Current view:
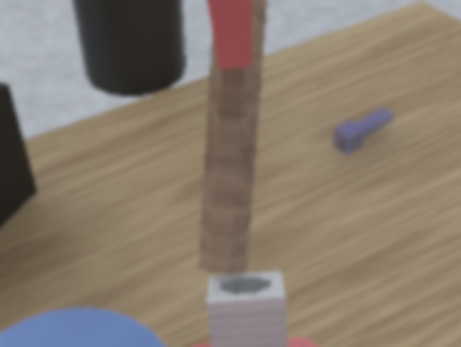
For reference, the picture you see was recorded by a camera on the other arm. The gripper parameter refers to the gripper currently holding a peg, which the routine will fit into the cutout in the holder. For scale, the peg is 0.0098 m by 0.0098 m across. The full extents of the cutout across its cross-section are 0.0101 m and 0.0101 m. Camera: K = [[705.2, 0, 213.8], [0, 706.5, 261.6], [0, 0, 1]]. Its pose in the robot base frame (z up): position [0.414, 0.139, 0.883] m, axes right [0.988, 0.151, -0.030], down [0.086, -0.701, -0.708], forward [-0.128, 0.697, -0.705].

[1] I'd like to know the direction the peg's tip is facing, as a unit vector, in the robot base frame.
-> [-0.01, -0.51, -0.86]
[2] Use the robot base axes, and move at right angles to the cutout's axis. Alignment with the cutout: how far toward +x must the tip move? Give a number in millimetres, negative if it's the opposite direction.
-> 5.0
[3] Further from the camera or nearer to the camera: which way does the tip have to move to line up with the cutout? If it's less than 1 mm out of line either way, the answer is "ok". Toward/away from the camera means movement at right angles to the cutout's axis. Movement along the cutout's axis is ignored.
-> Nearer
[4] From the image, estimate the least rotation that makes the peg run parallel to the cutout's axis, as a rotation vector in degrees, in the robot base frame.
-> [4, -7, 4]
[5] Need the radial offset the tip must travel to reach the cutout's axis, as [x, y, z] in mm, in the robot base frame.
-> [5.0, -4.5, 3.1]
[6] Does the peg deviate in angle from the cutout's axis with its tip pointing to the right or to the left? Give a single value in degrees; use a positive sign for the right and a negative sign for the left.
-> -8.5
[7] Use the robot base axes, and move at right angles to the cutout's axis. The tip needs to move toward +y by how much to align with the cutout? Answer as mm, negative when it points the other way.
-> -4.5
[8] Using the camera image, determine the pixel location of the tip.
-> [223, 267]
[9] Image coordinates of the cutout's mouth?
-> [245, 284]
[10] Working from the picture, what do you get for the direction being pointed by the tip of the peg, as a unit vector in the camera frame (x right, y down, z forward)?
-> [-0.06, 0.97, 0.25]
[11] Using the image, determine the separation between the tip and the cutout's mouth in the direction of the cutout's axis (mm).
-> 2.1 mm
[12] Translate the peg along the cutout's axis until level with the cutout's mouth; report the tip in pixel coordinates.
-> [223, 276]
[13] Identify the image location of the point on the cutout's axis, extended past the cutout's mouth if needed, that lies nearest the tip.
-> [244, 274]
